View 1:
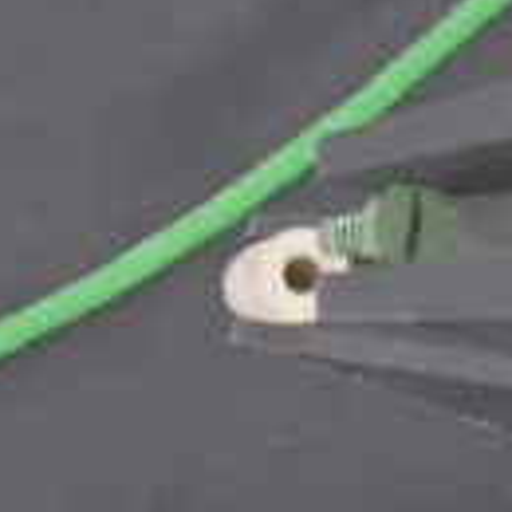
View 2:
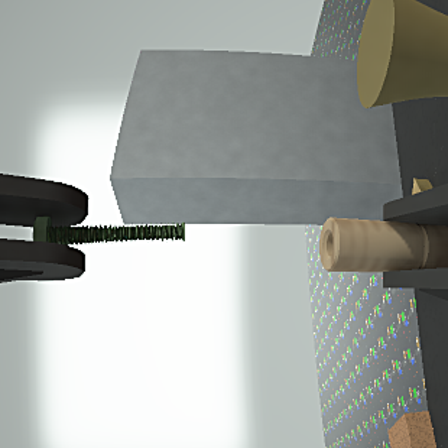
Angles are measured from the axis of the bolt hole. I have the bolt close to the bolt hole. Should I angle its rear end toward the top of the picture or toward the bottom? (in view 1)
Top

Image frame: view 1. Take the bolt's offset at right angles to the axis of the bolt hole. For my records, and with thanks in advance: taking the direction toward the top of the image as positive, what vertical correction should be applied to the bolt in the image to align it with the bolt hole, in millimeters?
-2.2 mm

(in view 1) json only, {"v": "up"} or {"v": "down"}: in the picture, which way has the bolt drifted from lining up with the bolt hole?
{"v": "up"}

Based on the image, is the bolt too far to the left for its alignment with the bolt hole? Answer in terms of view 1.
Yes

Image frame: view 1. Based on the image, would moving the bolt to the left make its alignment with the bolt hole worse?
Yes

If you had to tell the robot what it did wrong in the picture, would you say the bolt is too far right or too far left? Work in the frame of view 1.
I'd say it's too far left.
